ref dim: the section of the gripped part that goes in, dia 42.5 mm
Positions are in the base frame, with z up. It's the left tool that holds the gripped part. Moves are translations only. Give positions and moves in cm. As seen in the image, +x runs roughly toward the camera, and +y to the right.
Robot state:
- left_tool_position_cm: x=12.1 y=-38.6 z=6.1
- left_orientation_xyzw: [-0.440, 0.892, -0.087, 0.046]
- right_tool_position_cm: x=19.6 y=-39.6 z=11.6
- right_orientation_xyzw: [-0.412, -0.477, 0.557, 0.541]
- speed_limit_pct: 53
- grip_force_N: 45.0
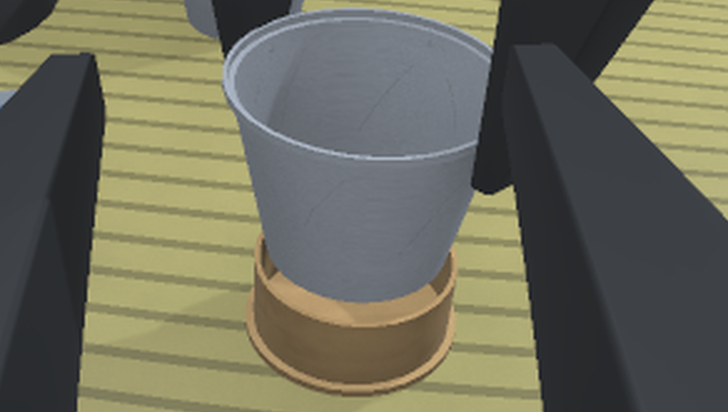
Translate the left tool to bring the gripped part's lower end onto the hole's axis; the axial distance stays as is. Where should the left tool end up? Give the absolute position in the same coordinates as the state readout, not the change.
x=11.9 y=-38.6 z=6.1
